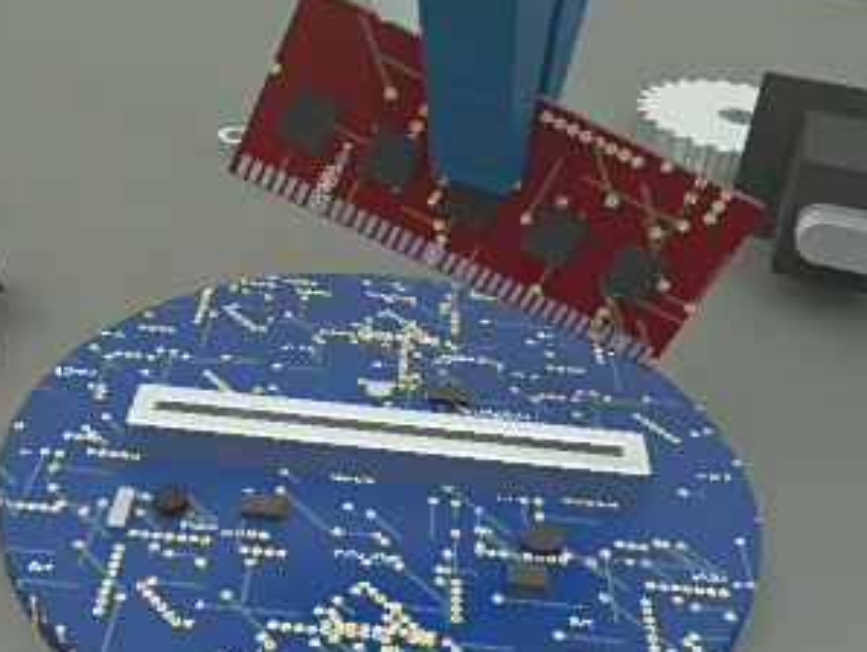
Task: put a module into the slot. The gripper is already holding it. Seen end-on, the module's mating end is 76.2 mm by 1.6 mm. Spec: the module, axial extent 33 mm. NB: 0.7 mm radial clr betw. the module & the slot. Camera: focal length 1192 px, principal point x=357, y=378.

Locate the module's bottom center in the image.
x=443, y=271
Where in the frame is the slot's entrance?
x=389, y=426
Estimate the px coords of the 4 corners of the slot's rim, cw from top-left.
x=159, y=398, x=621, y=444, x=623, y=455, x=156, y=408
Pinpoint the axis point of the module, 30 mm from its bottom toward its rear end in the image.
x=533, y=111
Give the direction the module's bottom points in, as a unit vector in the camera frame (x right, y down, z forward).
[-0.41, 0.74, 0.53]
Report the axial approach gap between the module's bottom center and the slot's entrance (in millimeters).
23.5 mm
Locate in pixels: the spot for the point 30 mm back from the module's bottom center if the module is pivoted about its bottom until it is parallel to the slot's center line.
x=467, y=93
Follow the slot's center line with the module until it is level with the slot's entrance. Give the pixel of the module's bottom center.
x=428, y=390
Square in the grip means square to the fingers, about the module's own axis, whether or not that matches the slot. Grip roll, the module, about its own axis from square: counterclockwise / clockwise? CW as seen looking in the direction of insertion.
counterclockwise
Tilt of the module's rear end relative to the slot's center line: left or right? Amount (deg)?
right, 20°
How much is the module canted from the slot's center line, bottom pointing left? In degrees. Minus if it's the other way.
+20
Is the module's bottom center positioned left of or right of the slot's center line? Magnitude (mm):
right, 5.7 mm
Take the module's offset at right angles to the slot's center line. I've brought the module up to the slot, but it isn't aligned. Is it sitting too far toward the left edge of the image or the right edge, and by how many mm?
The right edge, 5.7 mm
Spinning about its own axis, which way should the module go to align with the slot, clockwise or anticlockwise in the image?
It should go anticlockwise.
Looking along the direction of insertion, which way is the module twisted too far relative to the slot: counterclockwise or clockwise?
clockwise
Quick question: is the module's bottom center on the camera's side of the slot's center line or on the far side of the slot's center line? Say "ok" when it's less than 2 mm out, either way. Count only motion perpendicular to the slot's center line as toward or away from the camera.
far side
